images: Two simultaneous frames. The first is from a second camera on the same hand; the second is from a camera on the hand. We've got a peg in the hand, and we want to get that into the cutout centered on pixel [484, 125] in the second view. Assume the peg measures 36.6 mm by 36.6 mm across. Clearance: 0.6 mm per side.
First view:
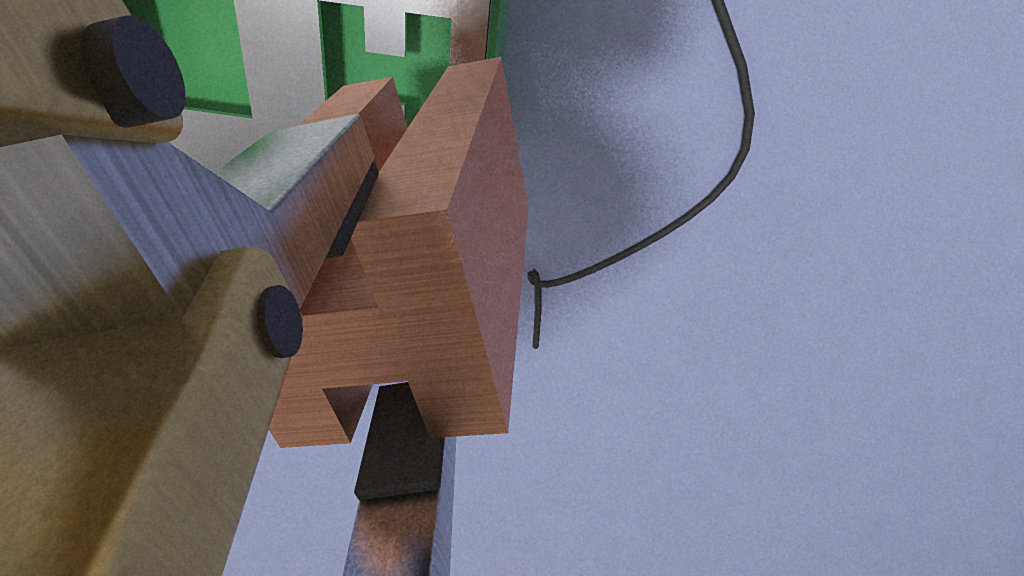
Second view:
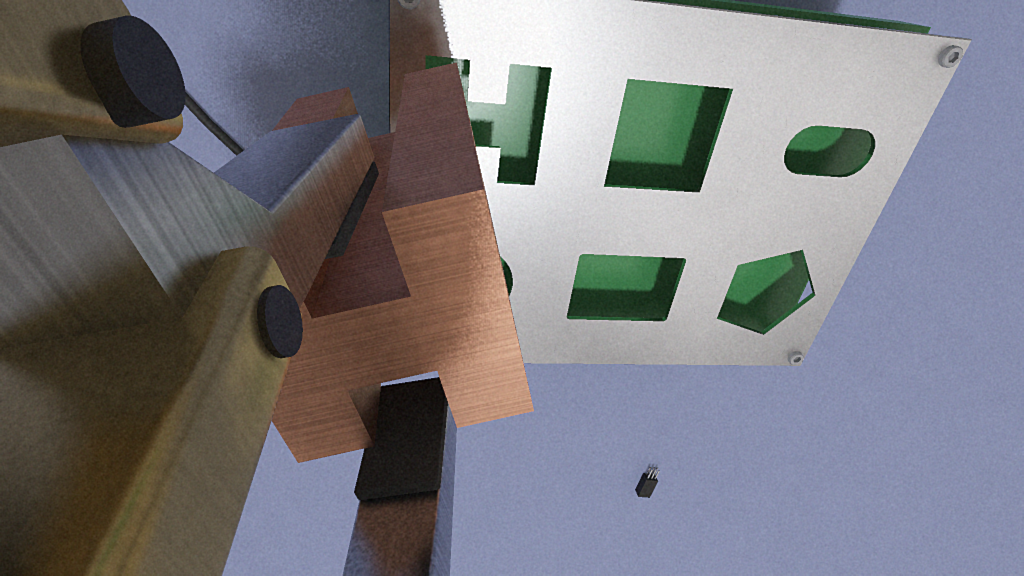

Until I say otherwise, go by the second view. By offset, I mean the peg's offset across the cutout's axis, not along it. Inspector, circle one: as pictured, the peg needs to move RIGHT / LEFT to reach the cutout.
Right
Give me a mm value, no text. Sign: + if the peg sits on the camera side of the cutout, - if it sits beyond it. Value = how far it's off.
6.1
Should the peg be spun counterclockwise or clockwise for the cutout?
Clockwise
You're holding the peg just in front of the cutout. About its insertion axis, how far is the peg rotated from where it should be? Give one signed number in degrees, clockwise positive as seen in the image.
-17°
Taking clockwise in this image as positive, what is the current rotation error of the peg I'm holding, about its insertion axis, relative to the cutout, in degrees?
-17°
